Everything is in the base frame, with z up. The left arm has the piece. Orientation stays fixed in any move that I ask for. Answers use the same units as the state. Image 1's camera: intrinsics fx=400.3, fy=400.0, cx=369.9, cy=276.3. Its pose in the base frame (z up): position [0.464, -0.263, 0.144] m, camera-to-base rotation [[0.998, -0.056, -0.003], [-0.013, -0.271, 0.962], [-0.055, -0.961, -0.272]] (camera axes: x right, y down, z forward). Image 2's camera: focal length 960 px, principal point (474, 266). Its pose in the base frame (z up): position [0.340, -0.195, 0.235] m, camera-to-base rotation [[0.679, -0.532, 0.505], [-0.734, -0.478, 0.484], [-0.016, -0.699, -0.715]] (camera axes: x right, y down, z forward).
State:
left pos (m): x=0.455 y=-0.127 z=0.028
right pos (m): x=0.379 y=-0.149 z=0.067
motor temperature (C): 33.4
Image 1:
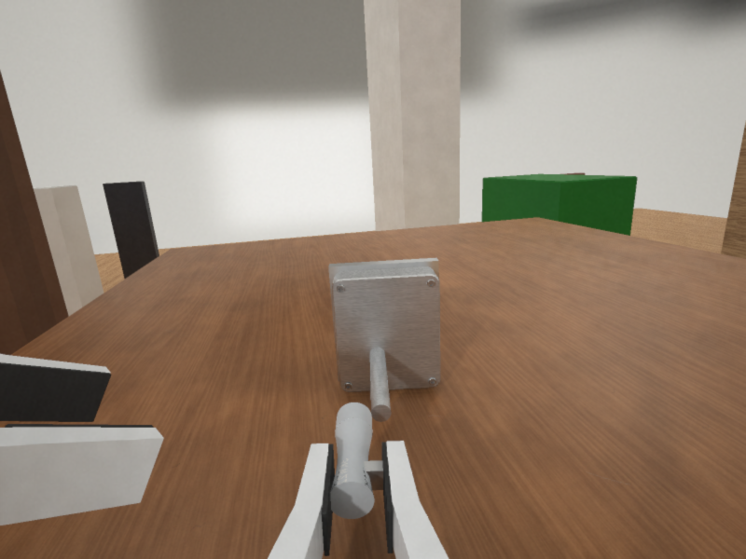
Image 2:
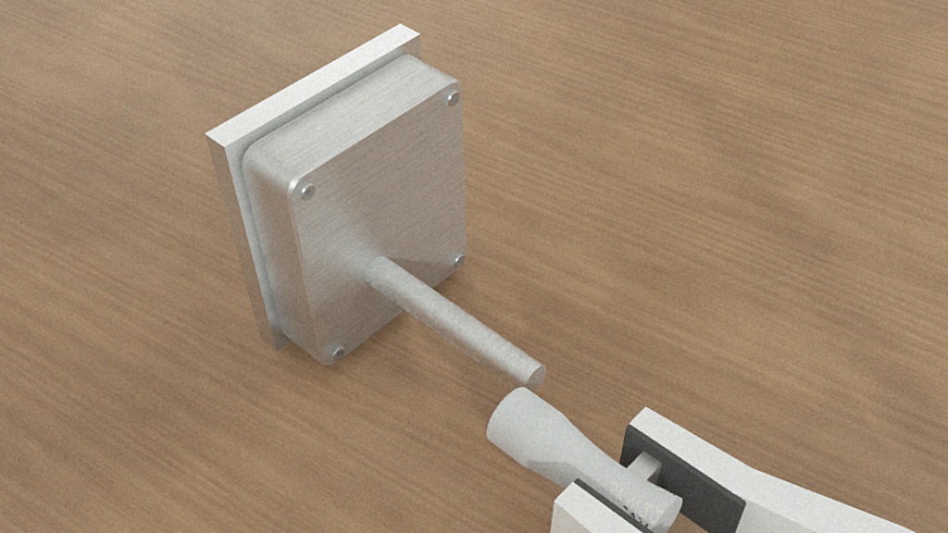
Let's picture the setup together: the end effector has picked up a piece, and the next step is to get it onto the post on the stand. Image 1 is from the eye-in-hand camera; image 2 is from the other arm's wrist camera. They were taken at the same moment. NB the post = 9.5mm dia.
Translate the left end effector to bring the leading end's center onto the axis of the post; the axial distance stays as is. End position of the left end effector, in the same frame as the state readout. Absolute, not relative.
x=0.468 y=-0.127 z=0.029

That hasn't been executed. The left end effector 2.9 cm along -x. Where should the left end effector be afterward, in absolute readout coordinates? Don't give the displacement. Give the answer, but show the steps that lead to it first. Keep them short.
Now at x=0.455 y=-0.127 z=0.028
Move by x=-0.029 y=0.000 z=0.000
x: 0.455 - 0.029 = 0.426
y: -0.127 + 0.000 = -0.127
z: 0.028 + 0.000 = 0.028
So: x=0.426 y=-0.127 z=0.028

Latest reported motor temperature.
33.4 C
